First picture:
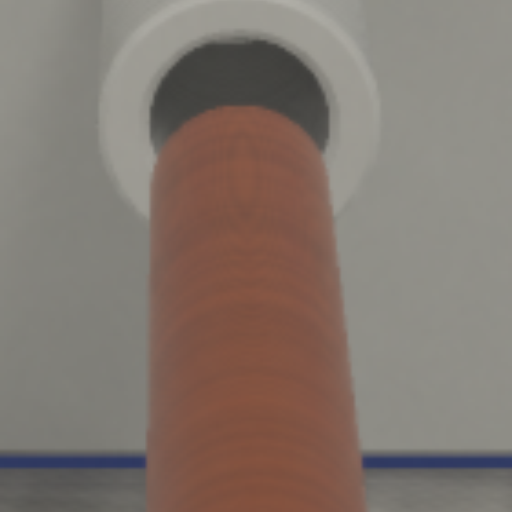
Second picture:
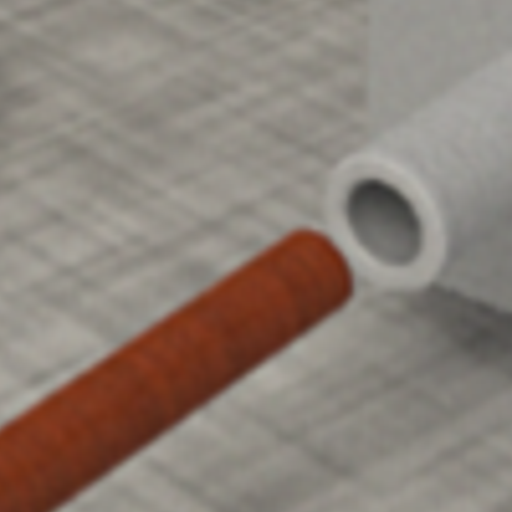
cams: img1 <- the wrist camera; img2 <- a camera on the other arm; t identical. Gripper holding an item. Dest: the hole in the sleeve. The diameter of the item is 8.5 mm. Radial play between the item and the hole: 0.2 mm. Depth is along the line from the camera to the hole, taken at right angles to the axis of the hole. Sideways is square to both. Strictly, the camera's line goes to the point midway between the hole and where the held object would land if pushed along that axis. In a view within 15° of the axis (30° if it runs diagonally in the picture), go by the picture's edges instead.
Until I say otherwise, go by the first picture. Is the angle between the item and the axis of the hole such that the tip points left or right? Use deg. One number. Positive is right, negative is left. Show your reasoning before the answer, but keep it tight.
Tip at (239, 191)
30 mm back along its center line: (252, 435)
If it were straight, that would be at (254, 435)
The difference has a component of 2.2 px left
At about 24.97 px/mm, that's 2.2 / 24.97 = 0.1 mm
Its rear end leans asin(0.1 / 30) = 0° that way
Answer: 0
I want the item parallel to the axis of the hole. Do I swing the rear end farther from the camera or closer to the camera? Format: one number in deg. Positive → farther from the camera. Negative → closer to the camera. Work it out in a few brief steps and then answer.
If it were straight, the item would be seen about 19° from end-on
It's seen about 19° from end-on
Its rear end leans 19 - 19 = 0°
Answer: 0
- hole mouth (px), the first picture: (239, 126)
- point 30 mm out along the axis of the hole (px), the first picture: (253, 347)
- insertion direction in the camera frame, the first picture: [0.00, -0.23, 0.97]
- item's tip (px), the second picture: (316, 270)
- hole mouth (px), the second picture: (381, 226)
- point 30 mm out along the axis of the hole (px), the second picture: (171, 372)
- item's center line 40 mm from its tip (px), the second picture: (14, 478)
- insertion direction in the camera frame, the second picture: [0.64, -0.45, 0.63]
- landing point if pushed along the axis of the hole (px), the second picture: (379, 226)
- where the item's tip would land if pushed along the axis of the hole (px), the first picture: (235, 128)
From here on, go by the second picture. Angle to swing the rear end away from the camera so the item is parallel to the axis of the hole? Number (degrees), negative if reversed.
0
